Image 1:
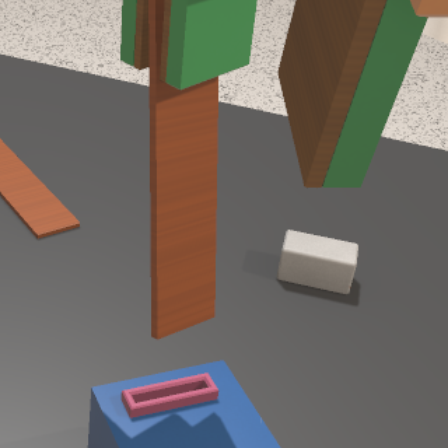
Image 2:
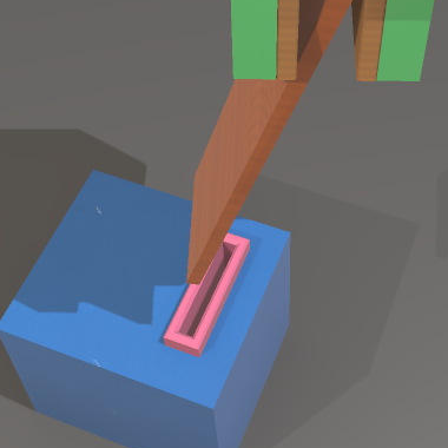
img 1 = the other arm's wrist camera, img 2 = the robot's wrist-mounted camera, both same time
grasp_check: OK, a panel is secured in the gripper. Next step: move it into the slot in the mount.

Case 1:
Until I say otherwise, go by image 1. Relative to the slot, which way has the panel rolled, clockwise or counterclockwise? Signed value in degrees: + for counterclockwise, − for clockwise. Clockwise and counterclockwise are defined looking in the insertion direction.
20.5

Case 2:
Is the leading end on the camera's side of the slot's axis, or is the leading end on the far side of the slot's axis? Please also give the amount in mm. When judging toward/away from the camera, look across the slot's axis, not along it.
far side, 0.6 mm

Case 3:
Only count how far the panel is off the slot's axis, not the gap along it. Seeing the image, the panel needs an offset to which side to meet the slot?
The left

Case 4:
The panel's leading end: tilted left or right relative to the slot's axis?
right

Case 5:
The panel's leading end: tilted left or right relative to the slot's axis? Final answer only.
right

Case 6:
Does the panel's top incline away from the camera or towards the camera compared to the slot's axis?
away

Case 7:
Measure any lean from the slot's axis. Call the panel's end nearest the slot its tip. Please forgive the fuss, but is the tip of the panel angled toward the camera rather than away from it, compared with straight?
Yes

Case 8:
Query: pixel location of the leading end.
(183, 327)

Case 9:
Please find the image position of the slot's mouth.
(170, 389)

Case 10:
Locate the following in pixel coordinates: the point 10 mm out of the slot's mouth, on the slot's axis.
(174, 361)

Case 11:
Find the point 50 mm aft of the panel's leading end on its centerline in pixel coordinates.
(184, 128)

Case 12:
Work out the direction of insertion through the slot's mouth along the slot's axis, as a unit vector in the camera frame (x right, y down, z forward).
[-0.03, 0.83, 0.56]

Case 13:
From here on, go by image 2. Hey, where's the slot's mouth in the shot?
(207, 285)

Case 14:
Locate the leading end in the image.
(196, 229)

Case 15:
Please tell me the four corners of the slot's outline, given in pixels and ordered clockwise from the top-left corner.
(222, 239), (236, 243), (192, 335), (177, 330)

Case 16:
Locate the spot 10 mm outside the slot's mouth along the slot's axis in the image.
(204, 257)

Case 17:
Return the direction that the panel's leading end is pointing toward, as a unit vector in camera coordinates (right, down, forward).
[-0.26, 0.51, 0.82]

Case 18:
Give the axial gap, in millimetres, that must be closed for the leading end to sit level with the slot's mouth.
21.3 mm

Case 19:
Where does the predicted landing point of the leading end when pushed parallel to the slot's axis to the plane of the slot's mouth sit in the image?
(204, 291)

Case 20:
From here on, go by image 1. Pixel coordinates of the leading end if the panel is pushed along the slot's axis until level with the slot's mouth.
(175, 388)

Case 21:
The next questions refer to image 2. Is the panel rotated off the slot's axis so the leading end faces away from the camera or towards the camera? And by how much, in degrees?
away, 10.0°

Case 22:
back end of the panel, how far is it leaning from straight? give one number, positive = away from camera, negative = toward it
-10.0°
